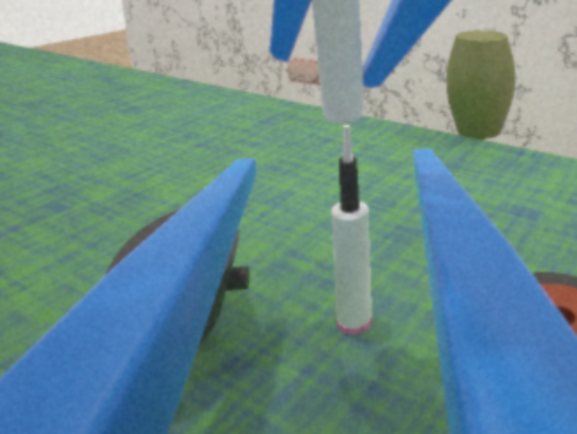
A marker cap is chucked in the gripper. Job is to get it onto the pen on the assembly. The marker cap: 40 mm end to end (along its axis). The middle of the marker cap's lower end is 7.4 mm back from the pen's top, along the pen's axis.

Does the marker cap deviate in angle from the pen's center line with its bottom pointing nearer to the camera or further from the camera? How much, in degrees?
further, 20°
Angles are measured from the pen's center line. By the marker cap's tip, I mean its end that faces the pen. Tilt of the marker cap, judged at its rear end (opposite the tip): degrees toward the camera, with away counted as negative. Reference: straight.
20°
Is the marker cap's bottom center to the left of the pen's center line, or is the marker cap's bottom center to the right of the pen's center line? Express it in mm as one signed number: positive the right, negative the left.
-1
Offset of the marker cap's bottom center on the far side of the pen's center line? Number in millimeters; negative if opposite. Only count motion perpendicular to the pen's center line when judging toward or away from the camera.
-7
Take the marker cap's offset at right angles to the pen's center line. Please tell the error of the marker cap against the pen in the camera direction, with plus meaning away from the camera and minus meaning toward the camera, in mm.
-7 mm
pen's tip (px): (346,126)
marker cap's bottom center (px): (343,110)
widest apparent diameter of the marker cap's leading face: 41 px
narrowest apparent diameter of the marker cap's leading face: 26 px
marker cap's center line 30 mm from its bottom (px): (336,16)
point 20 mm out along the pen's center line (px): (343,60)
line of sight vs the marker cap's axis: 51°
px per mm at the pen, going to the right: 3.4
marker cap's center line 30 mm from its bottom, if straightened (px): (339,2)
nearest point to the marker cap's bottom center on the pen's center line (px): (345,102)
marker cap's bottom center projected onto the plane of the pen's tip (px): (344,135)
